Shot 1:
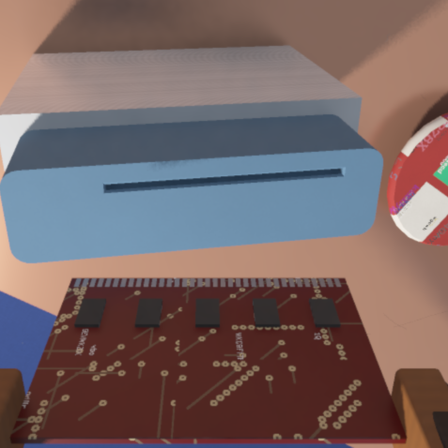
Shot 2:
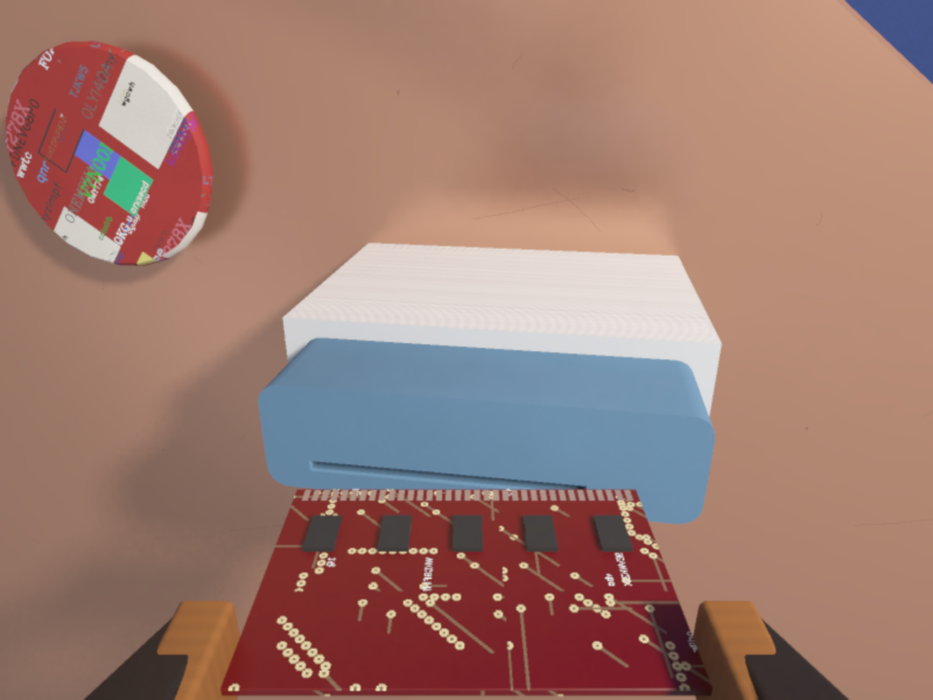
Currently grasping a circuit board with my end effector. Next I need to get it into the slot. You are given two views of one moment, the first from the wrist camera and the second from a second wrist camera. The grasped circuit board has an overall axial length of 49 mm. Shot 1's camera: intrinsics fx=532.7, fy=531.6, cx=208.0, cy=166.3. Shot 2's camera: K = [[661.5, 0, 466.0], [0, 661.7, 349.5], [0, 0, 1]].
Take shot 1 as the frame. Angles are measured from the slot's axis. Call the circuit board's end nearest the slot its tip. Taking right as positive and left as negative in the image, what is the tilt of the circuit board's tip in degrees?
8°
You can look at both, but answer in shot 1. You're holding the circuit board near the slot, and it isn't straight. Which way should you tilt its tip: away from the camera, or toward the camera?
toward
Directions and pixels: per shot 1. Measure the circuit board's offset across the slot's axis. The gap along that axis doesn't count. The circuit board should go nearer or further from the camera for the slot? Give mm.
Nearer, 12.4 mm.
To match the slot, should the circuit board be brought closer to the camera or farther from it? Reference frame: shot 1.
Closer
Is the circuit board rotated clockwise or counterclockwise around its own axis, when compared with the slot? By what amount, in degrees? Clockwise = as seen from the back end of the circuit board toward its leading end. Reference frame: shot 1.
0°
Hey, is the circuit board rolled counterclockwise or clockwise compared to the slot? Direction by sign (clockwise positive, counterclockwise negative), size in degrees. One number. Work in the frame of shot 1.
0
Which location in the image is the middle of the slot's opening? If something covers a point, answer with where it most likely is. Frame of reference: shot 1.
[228, 179]
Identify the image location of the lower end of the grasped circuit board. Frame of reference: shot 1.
[208, 279]
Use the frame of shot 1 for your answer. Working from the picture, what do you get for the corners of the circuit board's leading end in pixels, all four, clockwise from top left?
[77, 277], [339, 277], [338, 282], [78, 282]
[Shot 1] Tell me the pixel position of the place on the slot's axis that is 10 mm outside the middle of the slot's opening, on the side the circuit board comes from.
[234, 195]
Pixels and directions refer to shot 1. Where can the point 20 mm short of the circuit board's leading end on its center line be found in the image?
[208, 331]
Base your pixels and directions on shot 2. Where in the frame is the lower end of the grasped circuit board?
[466, 492]
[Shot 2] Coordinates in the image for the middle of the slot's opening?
[443, 478]
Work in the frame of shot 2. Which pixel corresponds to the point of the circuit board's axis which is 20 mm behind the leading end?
[466, 557]
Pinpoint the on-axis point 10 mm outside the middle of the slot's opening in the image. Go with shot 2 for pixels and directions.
[436, 501]
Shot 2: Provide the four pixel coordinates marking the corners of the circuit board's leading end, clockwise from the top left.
[304, 489], [628, 489], [628, 495], [304, 495]
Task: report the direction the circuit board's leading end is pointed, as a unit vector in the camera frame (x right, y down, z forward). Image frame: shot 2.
[0.00, -0.41, 0.91]
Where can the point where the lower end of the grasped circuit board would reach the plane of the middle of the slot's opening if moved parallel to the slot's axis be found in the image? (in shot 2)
[483, 428]
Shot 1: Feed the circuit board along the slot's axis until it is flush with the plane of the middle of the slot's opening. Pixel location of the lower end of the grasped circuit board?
[195, 227]
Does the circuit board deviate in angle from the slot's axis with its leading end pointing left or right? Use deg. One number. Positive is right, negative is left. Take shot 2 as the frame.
-9
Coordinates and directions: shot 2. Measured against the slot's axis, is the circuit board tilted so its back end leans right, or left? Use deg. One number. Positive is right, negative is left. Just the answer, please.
9
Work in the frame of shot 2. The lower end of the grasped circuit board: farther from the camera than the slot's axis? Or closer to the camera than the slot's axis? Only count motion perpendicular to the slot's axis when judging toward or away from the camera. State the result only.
Closer
